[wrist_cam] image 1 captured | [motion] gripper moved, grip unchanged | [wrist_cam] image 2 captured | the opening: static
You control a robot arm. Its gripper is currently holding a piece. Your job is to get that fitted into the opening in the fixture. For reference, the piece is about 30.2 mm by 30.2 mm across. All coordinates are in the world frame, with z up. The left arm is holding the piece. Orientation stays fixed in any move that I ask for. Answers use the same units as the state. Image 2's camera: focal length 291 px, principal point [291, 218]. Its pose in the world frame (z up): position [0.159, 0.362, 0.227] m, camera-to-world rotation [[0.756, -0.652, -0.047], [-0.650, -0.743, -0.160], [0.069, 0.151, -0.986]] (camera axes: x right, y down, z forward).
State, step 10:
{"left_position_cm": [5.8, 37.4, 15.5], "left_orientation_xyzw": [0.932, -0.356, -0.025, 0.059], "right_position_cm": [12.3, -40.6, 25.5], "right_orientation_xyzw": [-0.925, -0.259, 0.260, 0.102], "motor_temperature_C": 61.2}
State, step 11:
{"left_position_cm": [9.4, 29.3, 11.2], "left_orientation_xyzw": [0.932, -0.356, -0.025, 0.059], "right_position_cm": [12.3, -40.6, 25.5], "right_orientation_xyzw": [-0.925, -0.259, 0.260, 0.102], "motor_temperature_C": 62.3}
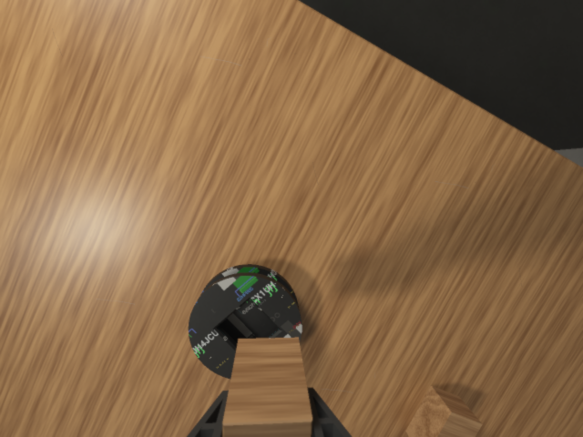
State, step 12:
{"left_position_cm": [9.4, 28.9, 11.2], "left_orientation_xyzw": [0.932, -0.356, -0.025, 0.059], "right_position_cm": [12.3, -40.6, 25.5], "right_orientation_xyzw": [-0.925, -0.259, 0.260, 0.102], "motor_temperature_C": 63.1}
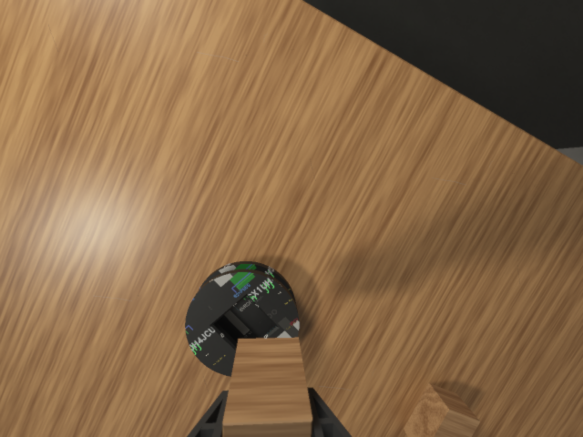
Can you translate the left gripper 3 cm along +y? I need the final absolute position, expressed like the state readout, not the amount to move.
[9.4, 31.9, 11.2]
